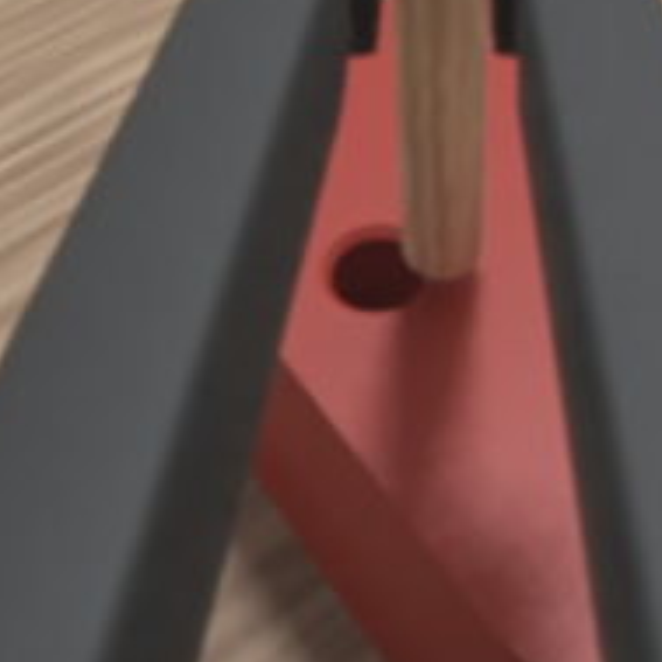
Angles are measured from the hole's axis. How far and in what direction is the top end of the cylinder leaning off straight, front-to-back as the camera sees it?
15° toward the camera
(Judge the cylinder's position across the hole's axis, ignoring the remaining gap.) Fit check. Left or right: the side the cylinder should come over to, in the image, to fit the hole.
Left
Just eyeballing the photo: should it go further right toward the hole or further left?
It should go further left.
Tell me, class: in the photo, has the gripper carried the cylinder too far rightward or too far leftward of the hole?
It has carried it too far rightward.
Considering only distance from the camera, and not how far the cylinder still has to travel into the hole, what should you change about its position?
Move it farther from the camera
